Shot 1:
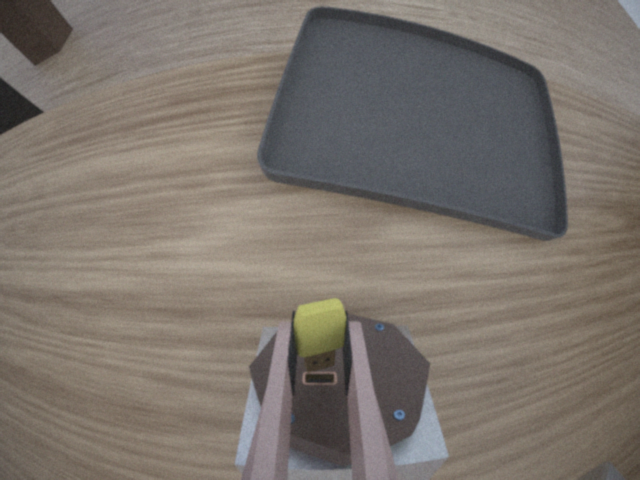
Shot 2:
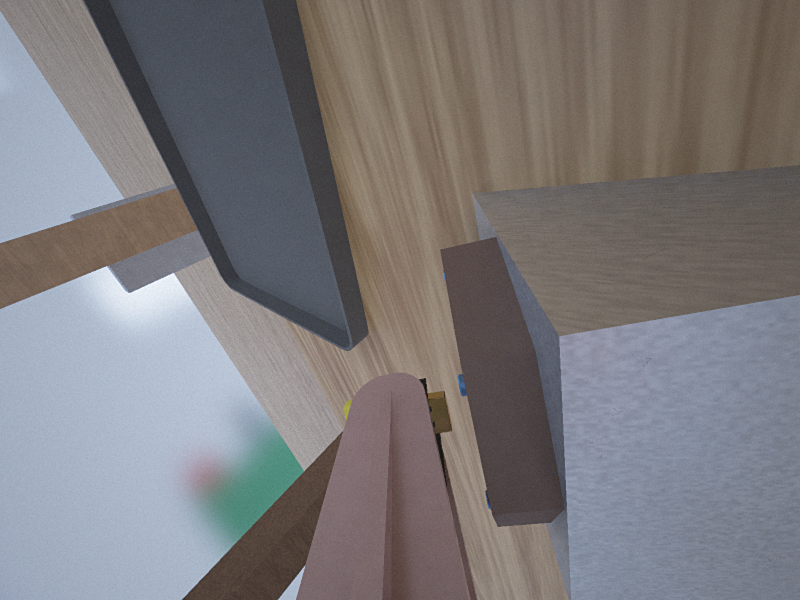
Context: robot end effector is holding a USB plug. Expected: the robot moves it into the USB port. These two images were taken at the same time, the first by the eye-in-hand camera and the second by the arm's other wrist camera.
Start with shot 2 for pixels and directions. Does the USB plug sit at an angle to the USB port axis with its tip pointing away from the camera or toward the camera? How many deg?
1° away
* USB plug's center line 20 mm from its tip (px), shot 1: (320, 332)
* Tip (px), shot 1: (319, 365)
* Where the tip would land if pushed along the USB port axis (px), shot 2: (474, 407)
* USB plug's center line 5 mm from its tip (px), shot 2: (432, 413)
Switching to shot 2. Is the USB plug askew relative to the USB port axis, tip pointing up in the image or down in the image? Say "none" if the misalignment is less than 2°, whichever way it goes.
none
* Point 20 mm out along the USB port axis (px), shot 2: (412, 416)
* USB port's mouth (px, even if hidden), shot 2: (474, 407)
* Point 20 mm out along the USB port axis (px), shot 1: (319, 347)
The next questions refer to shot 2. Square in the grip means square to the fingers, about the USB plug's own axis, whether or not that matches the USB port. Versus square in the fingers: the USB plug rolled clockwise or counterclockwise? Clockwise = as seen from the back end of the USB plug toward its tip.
Counterclockwise
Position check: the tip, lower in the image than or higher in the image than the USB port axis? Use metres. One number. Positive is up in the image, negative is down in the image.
0.0002
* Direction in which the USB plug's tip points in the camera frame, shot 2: [0.97, -0.20, -0.15]
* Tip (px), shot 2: (448, 410)
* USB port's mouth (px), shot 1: (319, 378)
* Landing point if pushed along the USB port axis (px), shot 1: (319, 377)
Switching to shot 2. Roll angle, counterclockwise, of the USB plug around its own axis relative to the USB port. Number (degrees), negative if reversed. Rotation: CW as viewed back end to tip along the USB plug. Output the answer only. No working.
20
